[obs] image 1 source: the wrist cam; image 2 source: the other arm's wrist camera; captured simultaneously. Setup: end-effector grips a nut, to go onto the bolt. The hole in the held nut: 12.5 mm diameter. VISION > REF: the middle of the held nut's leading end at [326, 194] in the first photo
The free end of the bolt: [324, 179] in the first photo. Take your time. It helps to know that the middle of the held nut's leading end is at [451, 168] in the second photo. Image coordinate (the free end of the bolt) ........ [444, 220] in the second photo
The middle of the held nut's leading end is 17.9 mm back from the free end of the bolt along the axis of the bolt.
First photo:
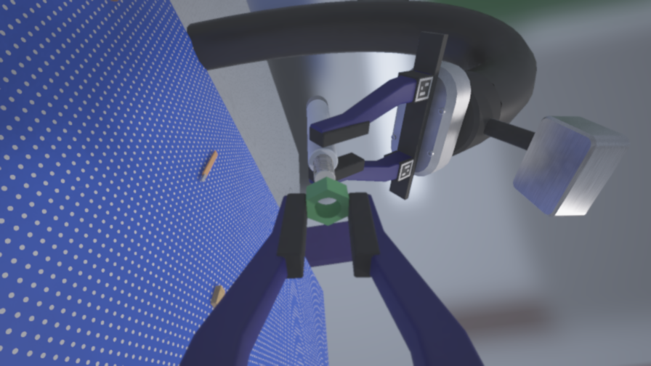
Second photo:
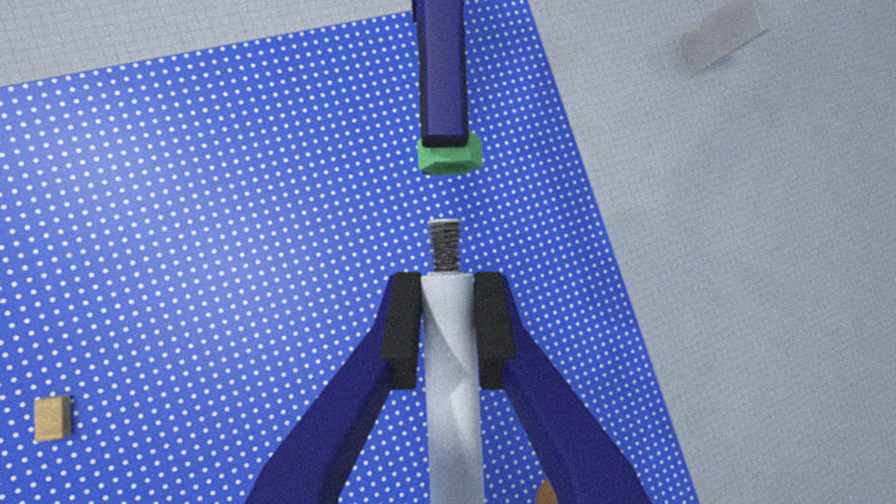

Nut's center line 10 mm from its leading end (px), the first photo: [327, 208]
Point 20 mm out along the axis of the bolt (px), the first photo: [327, 202]
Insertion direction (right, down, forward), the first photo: [-0.06, -0.58, 0.82]
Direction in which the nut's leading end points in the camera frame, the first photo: [-0.05, -0.59, 0.80]
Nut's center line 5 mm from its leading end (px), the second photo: [450, 154]
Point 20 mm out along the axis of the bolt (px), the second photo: [441, 163]
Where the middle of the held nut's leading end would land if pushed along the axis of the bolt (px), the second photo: [453, 220]
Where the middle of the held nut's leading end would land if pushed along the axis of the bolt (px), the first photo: [324, 174]
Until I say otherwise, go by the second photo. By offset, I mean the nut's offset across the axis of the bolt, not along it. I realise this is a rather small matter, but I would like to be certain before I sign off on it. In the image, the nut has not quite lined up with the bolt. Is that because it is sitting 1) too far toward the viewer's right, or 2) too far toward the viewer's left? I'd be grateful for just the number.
1
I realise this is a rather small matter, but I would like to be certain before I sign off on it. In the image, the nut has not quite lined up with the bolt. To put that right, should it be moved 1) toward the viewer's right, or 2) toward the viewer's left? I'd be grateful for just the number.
2
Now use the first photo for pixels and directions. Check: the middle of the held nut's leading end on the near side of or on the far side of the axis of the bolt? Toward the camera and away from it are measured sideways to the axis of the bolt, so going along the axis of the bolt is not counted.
Near side
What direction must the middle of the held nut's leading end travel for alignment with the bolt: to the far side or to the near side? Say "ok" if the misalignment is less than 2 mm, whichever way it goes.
Far side
